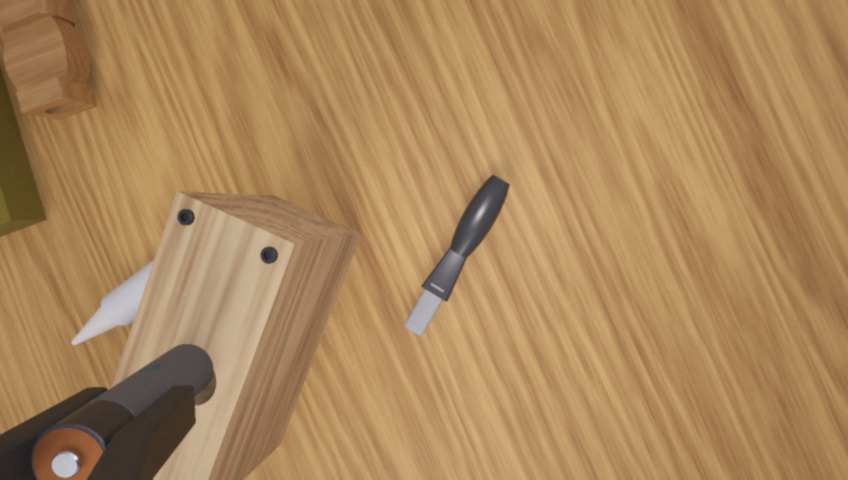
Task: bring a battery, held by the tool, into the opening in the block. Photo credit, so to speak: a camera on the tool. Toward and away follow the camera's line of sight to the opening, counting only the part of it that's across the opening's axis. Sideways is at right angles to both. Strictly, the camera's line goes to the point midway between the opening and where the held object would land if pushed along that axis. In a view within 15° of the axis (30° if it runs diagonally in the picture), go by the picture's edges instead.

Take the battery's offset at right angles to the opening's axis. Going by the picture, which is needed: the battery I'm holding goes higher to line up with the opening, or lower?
lower
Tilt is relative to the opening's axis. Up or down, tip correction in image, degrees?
Down 7.3°
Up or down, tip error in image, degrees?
Up 7.3°
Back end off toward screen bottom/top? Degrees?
Toward screen bottom, 7.3°
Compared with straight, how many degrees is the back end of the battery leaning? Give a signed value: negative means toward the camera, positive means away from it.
-10.6°
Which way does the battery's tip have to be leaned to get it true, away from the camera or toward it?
Toward
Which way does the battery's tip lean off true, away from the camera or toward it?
Away
